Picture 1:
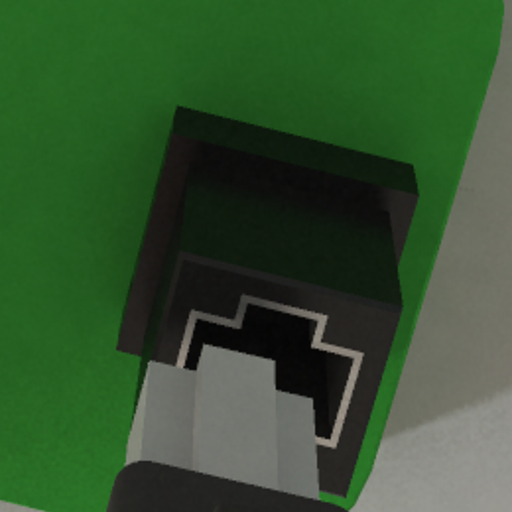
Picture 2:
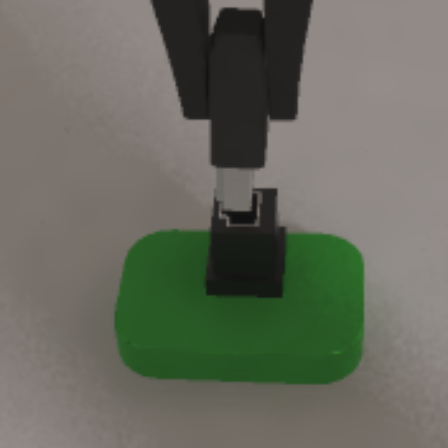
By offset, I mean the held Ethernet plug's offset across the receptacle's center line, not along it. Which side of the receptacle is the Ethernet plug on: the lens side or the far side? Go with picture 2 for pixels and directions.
the lens side

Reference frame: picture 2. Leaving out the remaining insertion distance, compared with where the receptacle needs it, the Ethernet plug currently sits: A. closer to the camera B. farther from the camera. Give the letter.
A

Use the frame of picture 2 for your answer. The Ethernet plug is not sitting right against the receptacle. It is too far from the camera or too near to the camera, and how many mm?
Too near to the camera, by 3.2 mm.

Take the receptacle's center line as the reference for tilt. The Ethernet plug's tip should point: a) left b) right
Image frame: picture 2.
b

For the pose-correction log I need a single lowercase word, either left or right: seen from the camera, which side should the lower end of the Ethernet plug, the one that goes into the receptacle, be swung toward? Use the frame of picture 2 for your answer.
right

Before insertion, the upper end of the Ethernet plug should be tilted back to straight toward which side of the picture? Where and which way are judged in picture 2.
Left

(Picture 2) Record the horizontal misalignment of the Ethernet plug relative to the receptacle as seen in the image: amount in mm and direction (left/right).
1.0 mm left

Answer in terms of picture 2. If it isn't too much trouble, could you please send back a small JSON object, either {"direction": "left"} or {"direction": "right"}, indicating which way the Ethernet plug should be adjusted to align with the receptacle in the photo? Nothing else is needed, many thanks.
{"direction": "right"}

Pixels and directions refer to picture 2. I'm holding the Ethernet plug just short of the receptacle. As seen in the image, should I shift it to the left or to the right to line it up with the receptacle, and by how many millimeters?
To the right, 1.0 mm
